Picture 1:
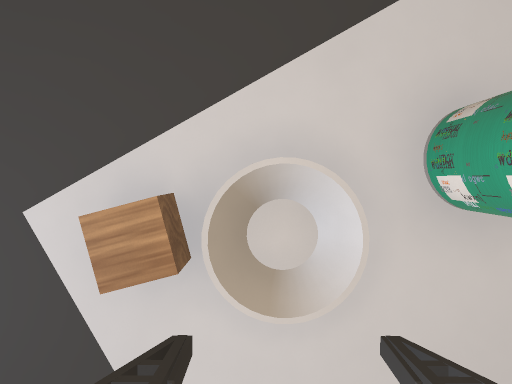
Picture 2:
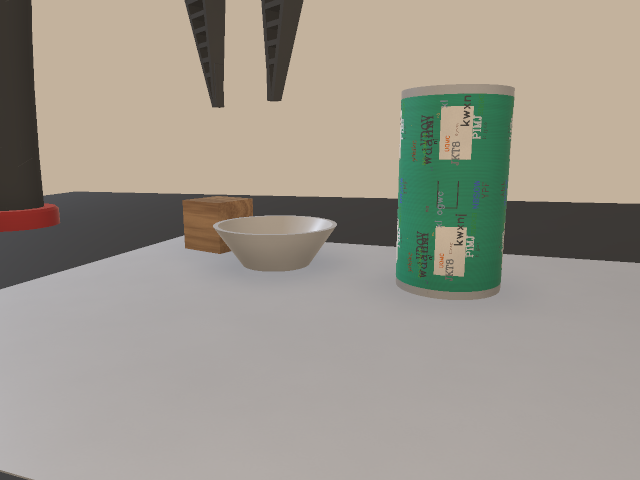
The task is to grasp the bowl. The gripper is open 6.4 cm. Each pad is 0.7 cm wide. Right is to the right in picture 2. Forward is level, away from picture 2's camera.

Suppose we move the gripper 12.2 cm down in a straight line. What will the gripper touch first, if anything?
The bowl
